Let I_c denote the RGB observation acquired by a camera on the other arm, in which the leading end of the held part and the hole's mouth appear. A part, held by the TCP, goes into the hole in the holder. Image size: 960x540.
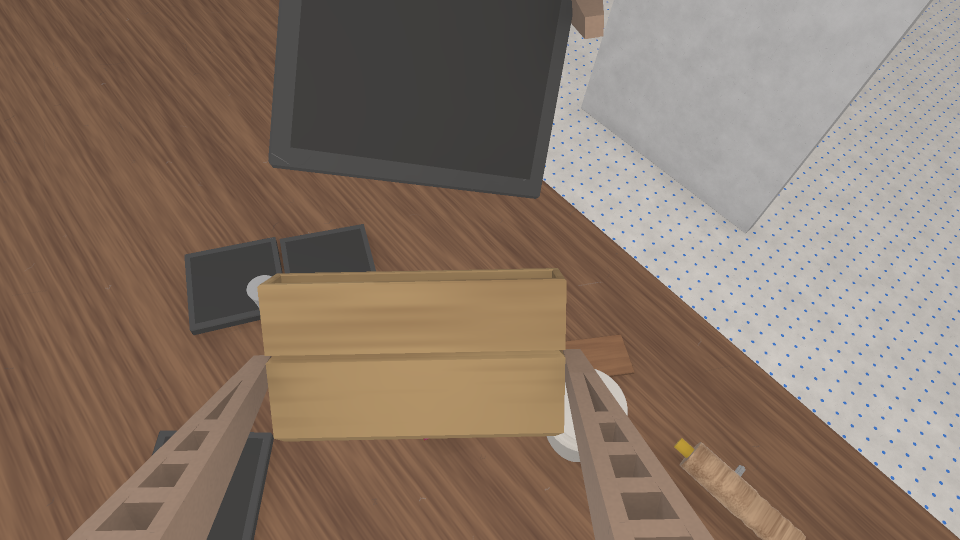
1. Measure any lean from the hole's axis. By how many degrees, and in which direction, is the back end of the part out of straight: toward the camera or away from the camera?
2°, toward the camera
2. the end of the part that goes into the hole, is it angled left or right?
left
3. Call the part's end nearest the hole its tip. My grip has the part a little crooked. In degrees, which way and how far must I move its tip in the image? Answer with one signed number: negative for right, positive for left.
-10°
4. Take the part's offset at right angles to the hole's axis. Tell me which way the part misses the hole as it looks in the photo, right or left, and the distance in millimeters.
Right, 1 millimeter
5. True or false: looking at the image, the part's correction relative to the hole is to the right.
False
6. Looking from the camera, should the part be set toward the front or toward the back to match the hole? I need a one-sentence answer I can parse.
It should be set toward the front.
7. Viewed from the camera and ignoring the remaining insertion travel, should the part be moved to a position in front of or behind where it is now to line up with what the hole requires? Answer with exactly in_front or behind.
in_front
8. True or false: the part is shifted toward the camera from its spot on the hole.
False
